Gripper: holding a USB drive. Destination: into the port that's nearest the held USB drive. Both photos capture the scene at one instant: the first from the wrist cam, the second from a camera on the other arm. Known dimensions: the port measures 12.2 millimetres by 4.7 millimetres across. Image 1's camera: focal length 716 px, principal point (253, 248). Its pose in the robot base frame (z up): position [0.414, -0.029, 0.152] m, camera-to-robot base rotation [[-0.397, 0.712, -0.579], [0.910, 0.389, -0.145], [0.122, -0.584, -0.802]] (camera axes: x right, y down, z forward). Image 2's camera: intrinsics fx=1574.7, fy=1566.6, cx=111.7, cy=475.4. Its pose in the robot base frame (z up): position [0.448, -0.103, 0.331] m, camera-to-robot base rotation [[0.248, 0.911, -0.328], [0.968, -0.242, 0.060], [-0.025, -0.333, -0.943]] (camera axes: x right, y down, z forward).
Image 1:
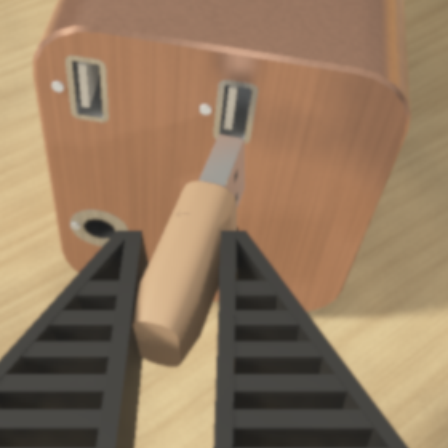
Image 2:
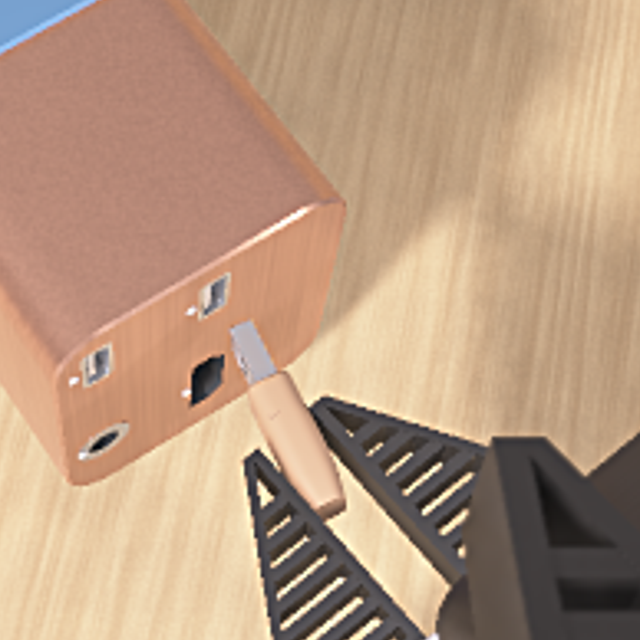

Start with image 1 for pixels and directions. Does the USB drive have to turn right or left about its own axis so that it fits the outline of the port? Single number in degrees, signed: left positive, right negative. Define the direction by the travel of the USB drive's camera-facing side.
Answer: -7

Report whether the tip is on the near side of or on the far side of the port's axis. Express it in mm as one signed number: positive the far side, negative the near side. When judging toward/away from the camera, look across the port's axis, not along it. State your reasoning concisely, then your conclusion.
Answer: Image 1: tip at (232, 161), port at (234, 113)
Image 2: tip at (242, 335), port at (214, 296)
Let g be the gap along the axis, d the offset away from image 1's camera, and s the offset to the right in image 1
s ≈ 0.8 mm
In image 1 it looks 8.2 mm out along the axis: 0.68 g + 0.73 d = 8.2
In image 2 it looks 9.0 mm out along the axis: 0.94 g + 0.33 d + 0.1 s = 9.0
Solving: g = 8.2 mm, d = 3.6 mm
Answer: 3.6

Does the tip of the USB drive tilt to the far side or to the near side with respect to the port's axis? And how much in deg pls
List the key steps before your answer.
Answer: If it were straight, the USB drive would be seen about 47° from end-on
It's seen about 47° from end-on
Its tail end leans 47 - 47 = 0°
Answer: 0°

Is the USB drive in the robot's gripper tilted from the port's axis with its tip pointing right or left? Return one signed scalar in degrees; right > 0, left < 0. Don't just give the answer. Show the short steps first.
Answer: Tip at (232, 161)
30 mm back along its center line: (175, 301)
If it were straight, that would be at (210, 310)
The difference has a component of 35.6 px left
At about 6.85 px/mm, that's 35.6 / 6.85 = 5.2 mm
Its tail end leans asin(5.2 / 30) = 10° that way, so its tip points right
Answer: 10
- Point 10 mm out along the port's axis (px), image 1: (228, 154)
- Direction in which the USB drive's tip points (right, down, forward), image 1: [0.26, -0.75, 0.61]
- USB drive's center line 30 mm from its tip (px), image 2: (310, 473)
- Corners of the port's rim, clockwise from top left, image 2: (204, 288), (226, 275), (223, 304), (202, 316)
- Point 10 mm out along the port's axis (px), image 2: (244, 337)
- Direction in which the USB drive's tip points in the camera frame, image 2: [-0.38, -0.86, 0.33]
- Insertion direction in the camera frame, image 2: [-0.54, -0.79, 0.29]
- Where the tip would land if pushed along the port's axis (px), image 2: (217, 302)
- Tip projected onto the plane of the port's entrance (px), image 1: (237, 128)
